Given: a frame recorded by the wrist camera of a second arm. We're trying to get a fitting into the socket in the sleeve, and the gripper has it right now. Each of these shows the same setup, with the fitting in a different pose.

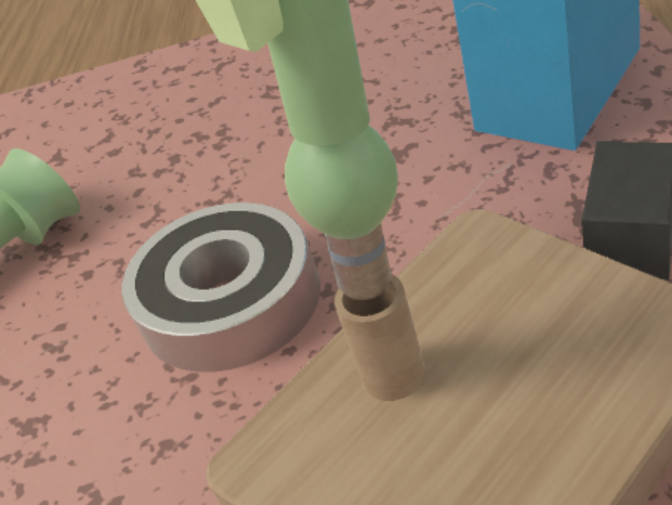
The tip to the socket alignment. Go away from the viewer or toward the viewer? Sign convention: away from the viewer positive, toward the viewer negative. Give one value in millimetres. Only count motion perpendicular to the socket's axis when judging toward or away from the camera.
0

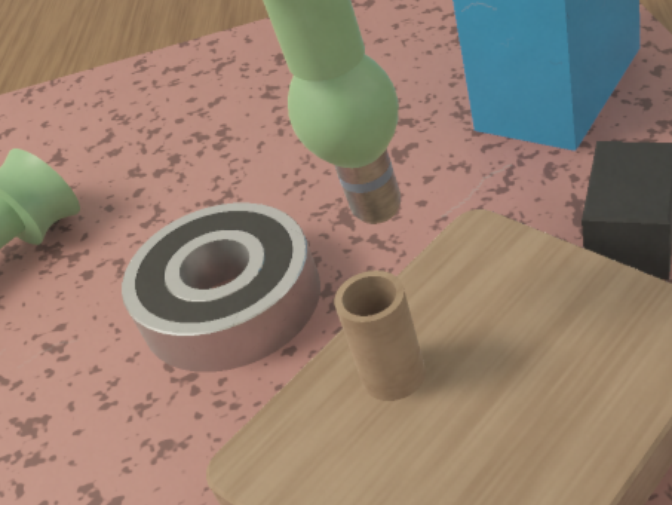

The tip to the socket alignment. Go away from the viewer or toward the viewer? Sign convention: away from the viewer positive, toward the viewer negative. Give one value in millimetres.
-11

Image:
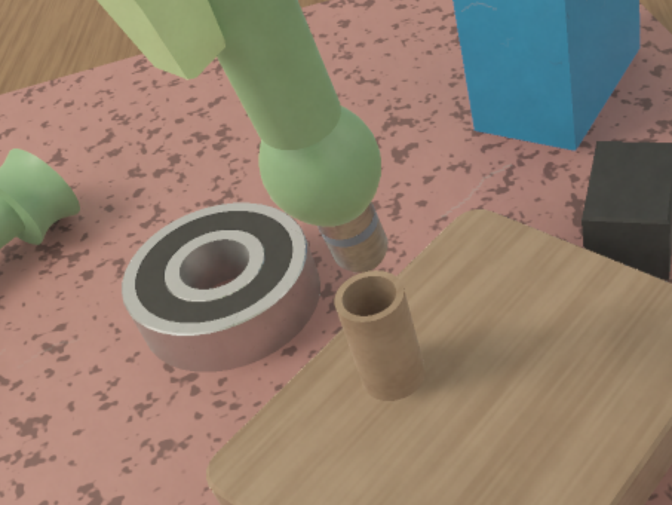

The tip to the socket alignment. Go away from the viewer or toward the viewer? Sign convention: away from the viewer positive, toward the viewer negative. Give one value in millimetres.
+1

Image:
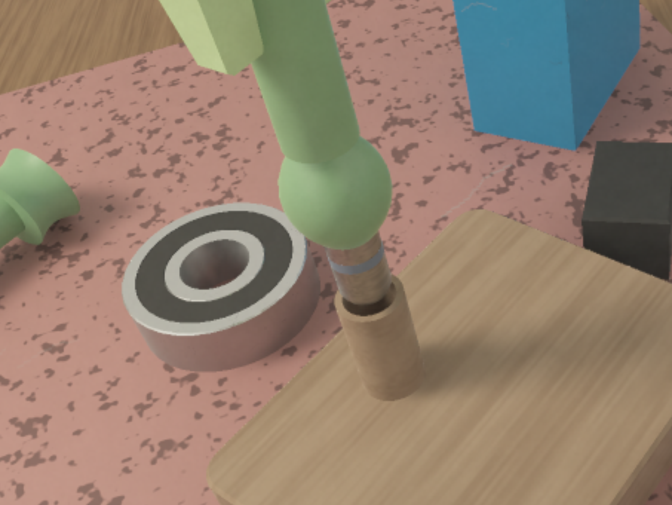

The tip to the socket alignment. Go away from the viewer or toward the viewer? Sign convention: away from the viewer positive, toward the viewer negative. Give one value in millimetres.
0

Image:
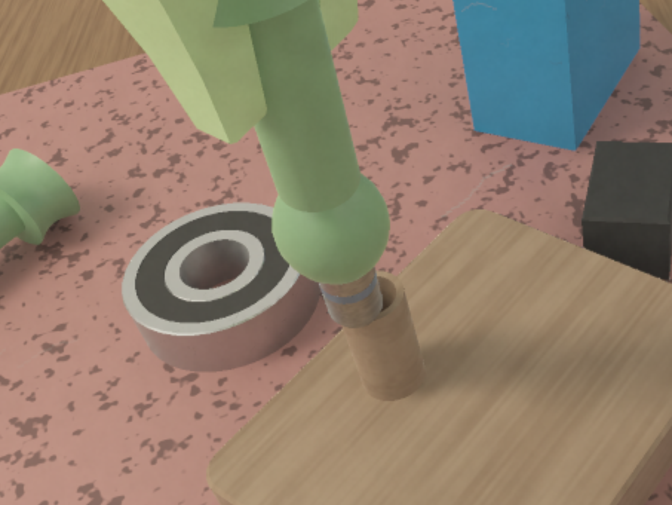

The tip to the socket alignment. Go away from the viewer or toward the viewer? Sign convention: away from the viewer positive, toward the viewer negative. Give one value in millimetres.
+4

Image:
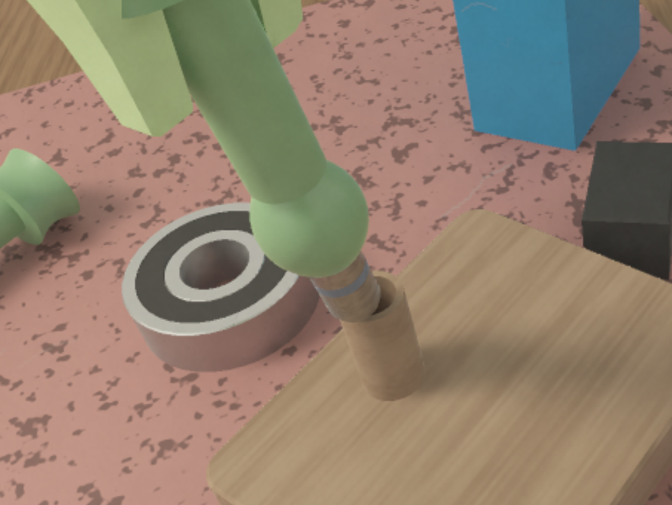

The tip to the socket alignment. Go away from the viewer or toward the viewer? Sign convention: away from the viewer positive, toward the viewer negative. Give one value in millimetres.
+4
